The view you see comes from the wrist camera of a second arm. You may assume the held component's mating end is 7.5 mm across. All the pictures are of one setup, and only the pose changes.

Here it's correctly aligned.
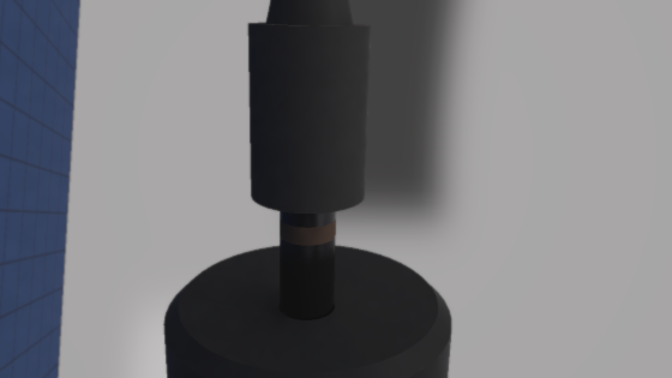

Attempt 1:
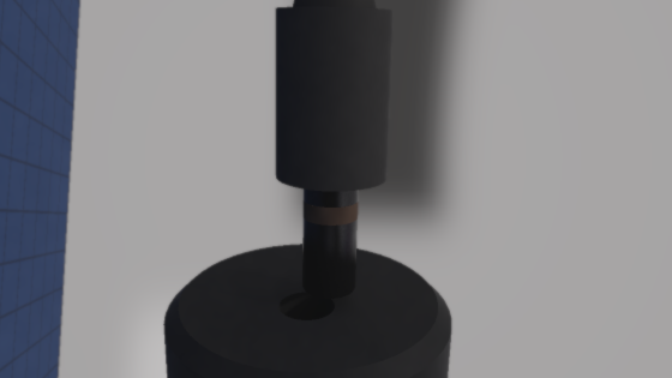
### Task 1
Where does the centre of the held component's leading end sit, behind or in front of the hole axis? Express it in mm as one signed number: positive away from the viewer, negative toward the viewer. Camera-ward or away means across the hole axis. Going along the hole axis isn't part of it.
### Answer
1.7
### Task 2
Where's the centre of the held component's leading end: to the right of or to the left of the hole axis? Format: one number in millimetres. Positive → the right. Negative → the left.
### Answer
3.0
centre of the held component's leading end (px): (328, 287)
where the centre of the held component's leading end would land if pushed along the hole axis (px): (328, 299)
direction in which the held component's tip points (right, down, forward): [-0.02, 0.98, 0.22]
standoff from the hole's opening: 2.0 mm

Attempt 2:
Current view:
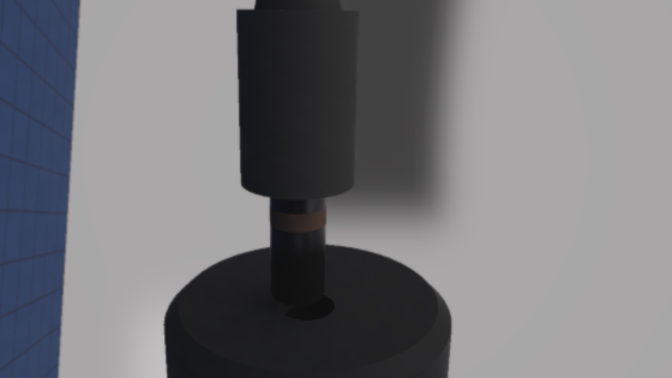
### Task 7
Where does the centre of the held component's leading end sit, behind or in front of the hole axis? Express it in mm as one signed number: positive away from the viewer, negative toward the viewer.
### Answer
0.3
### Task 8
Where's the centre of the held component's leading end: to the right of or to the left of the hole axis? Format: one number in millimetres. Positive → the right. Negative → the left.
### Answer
-1.2
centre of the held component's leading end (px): (297, 292)
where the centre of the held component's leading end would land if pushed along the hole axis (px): (297, 304)
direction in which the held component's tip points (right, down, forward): [-0.02, 0.97, 0.25]
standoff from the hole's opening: 1.8 mm

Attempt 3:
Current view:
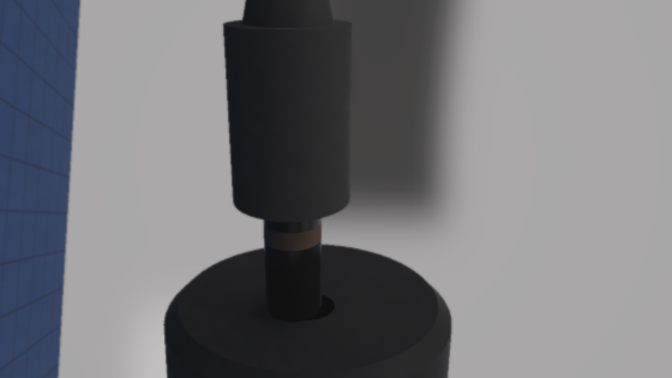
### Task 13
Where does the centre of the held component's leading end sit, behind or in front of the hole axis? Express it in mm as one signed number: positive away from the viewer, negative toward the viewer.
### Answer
-1.0
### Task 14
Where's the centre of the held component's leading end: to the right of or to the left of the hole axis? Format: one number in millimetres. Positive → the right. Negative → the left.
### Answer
-1.8
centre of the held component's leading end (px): (294, 306)
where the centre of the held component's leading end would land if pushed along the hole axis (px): (294, 309)
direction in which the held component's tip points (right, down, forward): [-0.01, 0.95, 0.32]
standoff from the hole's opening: 0.4 mm

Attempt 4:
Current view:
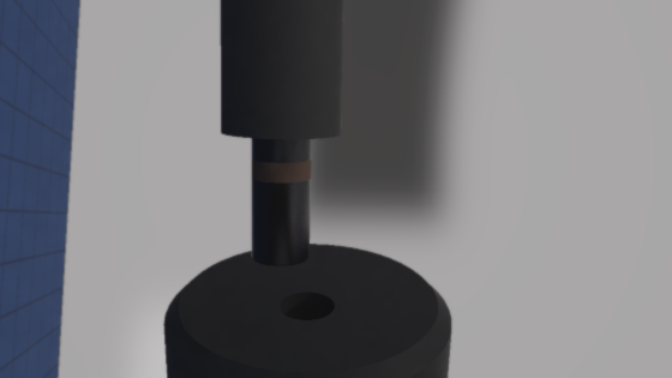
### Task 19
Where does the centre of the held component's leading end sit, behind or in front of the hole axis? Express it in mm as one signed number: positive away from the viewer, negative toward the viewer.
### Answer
-3.0
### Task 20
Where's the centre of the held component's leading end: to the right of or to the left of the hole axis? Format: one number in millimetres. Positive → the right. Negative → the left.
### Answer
-3.5
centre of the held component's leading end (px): (280, 257)
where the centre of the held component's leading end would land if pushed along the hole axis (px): (280, 317)
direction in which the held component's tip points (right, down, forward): [-0.02, 0.99, 0.14]
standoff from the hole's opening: 8.7 mm

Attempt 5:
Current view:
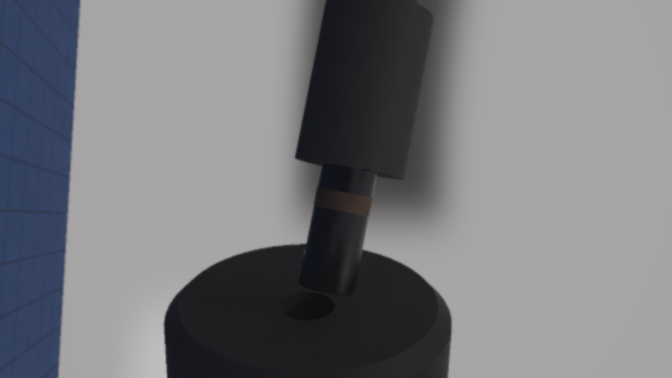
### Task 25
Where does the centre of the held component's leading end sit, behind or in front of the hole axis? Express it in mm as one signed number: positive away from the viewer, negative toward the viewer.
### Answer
-3.1
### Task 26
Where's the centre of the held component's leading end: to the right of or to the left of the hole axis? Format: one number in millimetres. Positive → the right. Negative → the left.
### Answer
2.6
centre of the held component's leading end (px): (326, 288)
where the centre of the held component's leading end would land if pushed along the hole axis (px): (325, 317)
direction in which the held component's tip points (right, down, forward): [-0.19, 0.98, -0.07]
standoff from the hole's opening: 4.2 mm

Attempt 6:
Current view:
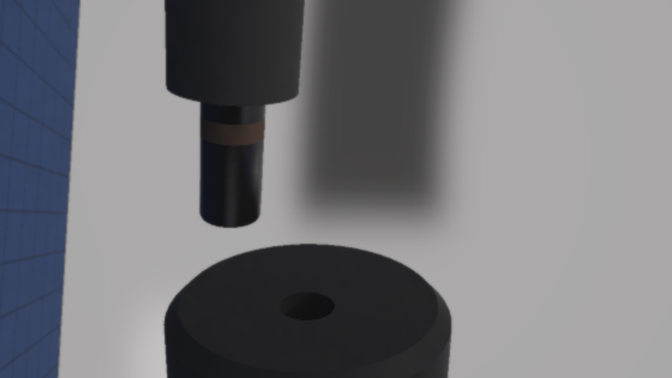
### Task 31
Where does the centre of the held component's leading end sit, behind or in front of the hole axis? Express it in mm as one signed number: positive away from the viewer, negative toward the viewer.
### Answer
-3.5
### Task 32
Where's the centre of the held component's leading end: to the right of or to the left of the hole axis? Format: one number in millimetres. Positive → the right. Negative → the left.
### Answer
-9.9
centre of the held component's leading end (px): (230, 214)
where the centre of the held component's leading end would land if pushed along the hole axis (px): (233, 322)
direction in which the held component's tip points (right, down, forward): [-0.09, 0.93, 0.35]
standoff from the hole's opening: 14.9 mm

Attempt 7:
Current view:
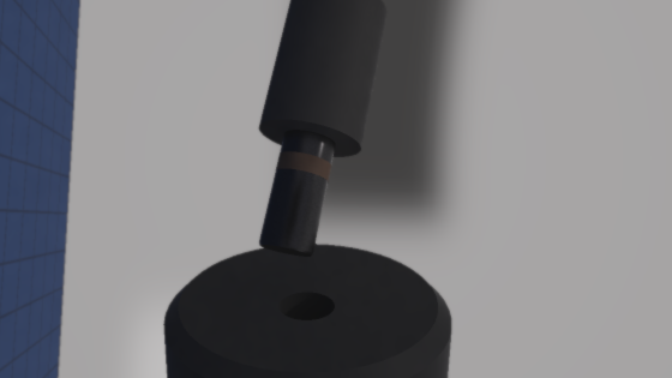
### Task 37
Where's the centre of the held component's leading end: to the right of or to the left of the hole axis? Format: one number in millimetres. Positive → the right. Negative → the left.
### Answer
-3.0
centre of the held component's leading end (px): (285, 250)
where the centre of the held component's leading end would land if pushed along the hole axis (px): (285, 305)
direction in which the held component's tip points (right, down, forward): [-0.19, 0.94, -0.28]
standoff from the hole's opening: 8.2 mm
